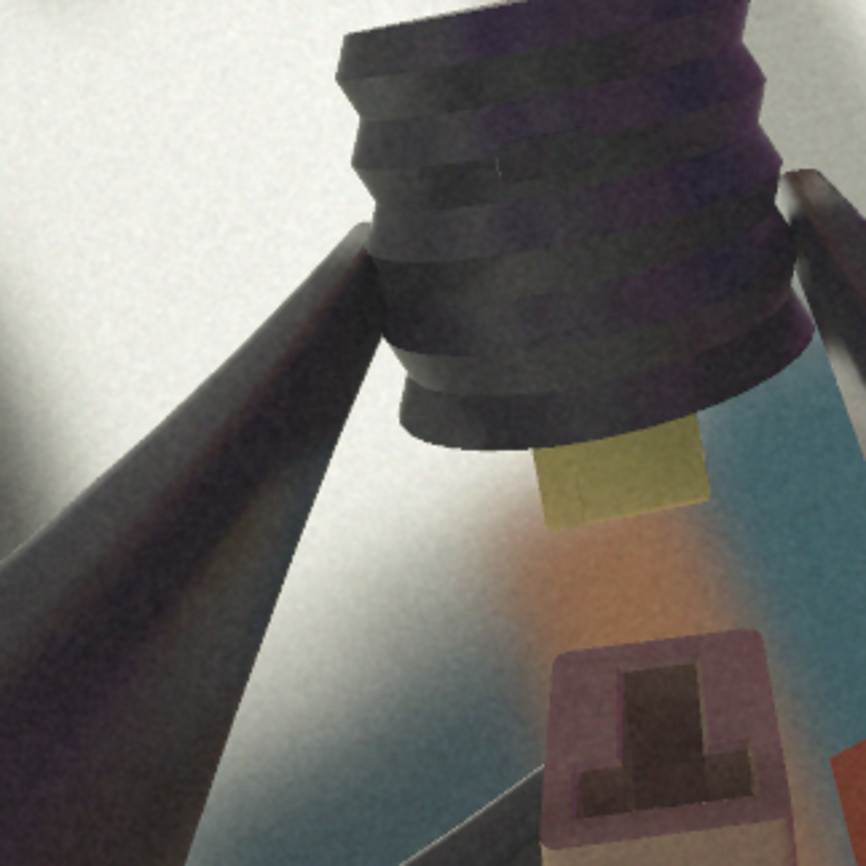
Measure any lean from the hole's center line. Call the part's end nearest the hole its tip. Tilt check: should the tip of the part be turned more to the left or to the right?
left
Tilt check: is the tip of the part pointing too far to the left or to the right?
right
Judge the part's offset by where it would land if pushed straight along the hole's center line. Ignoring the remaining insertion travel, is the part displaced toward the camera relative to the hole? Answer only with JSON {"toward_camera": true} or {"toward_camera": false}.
{"toward_camera": false}
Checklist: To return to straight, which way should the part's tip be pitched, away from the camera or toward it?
The tip should be pitched 9° away from the camera.
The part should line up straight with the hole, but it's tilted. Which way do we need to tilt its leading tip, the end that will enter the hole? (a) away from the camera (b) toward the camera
a
